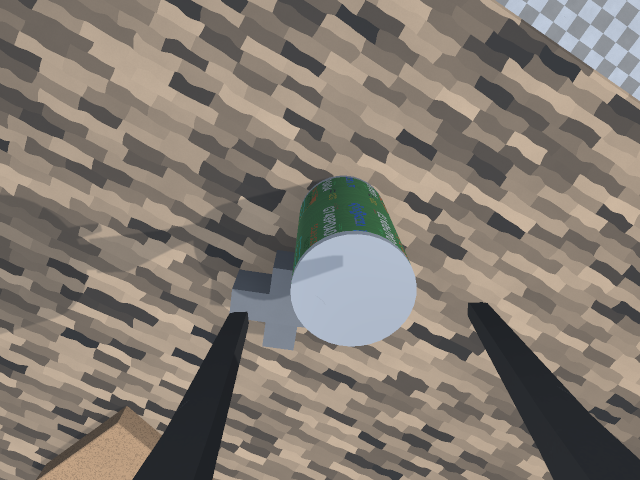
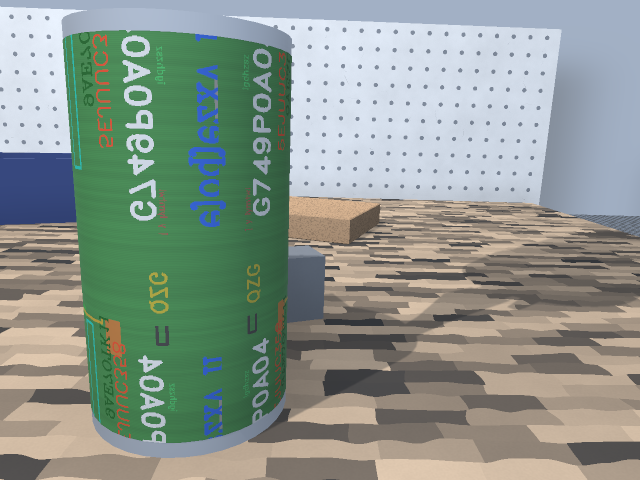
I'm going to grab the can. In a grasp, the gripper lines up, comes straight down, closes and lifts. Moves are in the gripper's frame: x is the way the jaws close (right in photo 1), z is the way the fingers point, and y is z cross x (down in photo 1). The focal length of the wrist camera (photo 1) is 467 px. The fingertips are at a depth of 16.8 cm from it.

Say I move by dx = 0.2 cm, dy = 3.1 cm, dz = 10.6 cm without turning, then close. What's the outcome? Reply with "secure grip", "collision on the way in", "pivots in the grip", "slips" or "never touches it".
secure grip
